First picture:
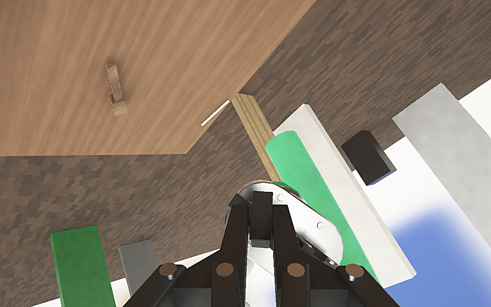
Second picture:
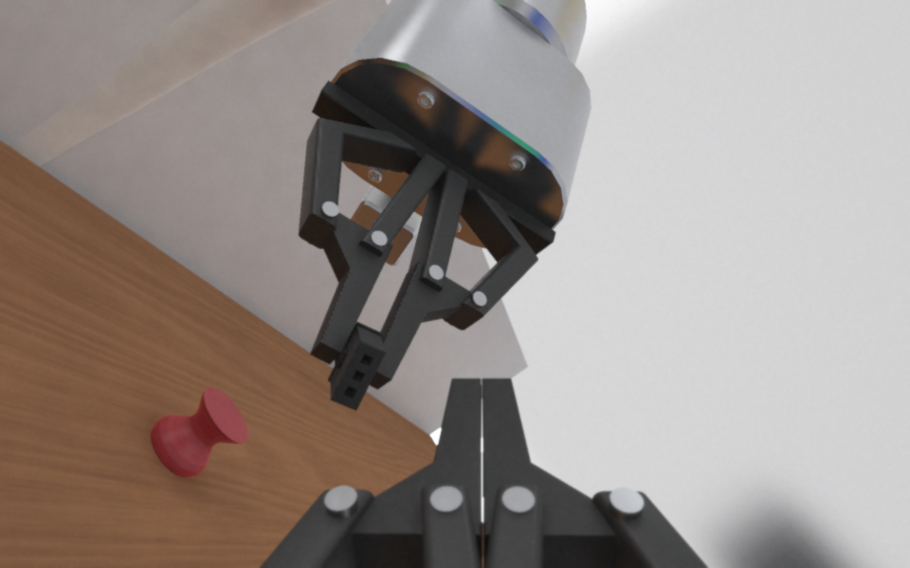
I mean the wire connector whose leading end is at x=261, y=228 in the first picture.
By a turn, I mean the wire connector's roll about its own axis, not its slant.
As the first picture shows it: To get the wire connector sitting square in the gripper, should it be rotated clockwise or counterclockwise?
Counterclockwise
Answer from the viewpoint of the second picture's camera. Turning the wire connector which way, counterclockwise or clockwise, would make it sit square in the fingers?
Clockwise
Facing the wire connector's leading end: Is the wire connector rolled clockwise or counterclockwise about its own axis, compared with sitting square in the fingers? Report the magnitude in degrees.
4.2 deg counterclockwise
